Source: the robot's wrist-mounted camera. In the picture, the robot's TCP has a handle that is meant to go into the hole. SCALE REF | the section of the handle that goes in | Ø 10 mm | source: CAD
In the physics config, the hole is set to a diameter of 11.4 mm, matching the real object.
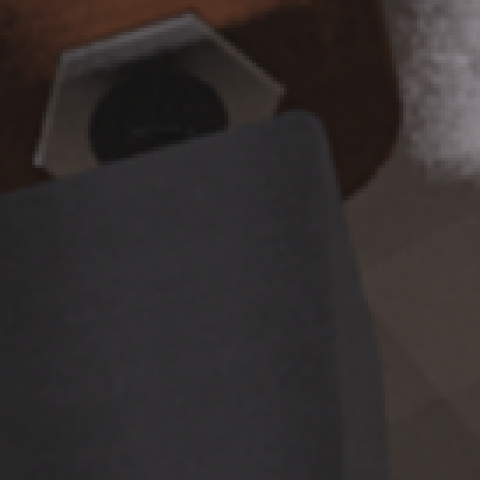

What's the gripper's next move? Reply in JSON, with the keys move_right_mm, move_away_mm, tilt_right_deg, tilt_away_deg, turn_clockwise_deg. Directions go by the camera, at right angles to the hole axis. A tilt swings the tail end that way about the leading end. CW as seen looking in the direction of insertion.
{"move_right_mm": 0.3, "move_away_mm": 0.6, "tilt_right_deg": 0, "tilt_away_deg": 0, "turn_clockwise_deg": 0}
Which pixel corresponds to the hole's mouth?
[158, 130]
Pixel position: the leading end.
[159, 175]
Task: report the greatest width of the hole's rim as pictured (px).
142 px
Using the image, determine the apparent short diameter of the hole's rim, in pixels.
116 px
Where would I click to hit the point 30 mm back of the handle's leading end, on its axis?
[187, 454]
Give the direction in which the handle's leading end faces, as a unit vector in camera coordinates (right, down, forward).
[-0.02, -0.79, 0.61]
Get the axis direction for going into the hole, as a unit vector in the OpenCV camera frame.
[-0.02, -0.80, 0.61]
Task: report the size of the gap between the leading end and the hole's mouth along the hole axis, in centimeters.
0.6 cm
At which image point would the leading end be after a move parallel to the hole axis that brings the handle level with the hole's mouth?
[154, 124]
